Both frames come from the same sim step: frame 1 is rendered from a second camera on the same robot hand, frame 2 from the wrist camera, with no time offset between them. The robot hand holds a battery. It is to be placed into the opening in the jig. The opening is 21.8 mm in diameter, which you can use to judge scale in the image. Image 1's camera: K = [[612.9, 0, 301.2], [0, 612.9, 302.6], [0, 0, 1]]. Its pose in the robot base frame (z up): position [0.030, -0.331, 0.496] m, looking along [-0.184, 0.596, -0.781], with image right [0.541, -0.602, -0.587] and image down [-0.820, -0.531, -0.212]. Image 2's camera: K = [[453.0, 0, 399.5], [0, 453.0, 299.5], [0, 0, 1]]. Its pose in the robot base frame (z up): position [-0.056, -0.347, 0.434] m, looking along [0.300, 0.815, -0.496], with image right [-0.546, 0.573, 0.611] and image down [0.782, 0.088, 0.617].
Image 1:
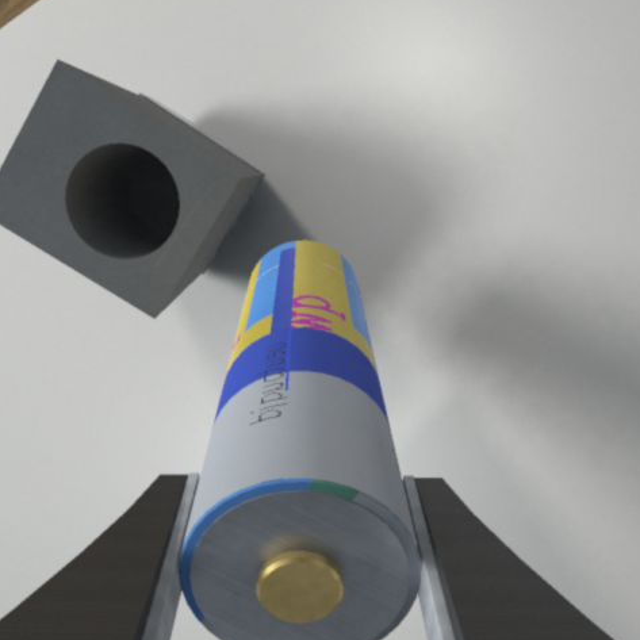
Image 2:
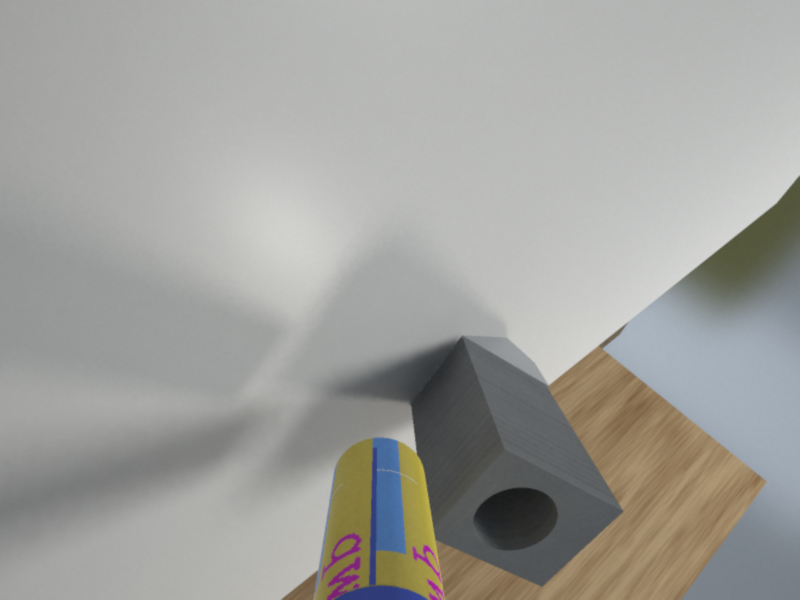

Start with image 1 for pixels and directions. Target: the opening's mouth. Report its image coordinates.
[122, 202]

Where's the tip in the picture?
[303, 292]

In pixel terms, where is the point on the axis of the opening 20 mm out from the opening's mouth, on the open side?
[85, 208]

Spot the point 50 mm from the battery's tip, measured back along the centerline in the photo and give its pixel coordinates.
[301, 445]

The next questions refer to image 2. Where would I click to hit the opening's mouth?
[515, 520]

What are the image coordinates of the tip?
[379, 477]

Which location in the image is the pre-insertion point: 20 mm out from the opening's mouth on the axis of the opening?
[541, 598]

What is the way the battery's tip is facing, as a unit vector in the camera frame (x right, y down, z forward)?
[-0.04, -0.23, 0.97]

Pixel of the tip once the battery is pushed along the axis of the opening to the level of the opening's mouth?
[379, 471]

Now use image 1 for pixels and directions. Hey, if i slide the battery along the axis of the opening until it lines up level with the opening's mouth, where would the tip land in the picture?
[303, 290]

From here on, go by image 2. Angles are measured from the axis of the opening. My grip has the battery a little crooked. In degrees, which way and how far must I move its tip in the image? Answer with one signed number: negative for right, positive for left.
-2°

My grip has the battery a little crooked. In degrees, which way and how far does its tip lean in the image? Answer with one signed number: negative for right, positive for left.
2°

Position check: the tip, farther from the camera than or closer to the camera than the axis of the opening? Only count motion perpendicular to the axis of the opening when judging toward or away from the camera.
Closer

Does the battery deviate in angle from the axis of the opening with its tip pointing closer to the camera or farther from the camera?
Farther

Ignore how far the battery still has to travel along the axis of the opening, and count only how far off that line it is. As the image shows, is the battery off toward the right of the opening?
No

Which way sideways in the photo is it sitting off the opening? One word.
left
